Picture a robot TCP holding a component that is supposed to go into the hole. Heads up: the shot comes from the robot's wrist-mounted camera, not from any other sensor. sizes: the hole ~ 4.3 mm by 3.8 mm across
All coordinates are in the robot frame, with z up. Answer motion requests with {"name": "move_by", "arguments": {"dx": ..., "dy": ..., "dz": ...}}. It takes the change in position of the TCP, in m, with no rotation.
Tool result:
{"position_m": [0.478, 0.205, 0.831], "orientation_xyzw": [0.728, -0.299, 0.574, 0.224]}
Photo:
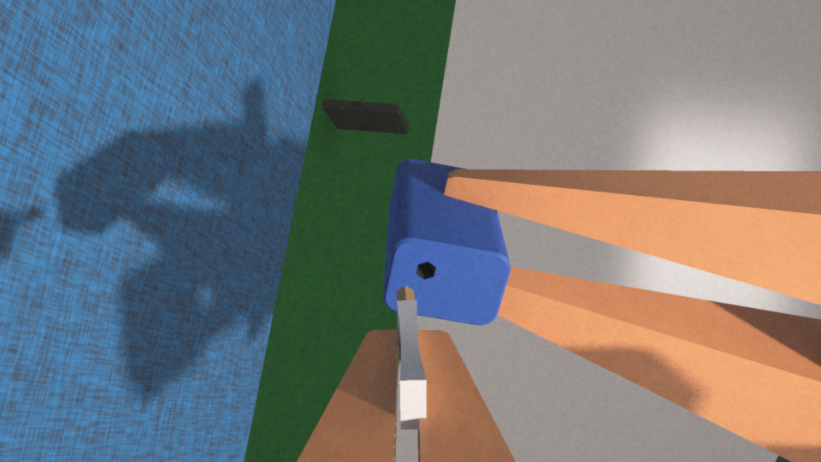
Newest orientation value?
[0.728, -0.299, 0.574, 0.224]
